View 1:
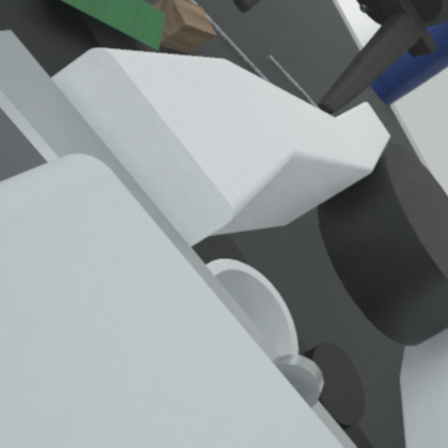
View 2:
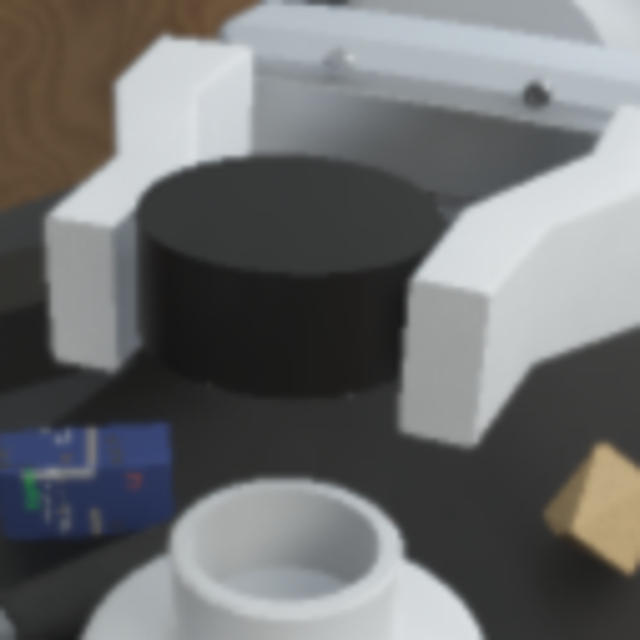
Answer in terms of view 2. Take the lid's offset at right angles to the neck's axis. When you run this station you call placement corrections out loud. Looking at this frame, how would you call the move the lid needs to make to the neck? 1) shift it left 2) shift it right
2
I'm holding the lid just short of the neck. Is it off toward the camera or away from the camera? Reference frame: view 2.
It's off away from the camera.
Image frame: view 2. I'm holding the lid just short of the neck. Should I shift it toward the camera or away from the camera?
I should shift it toward the camera.
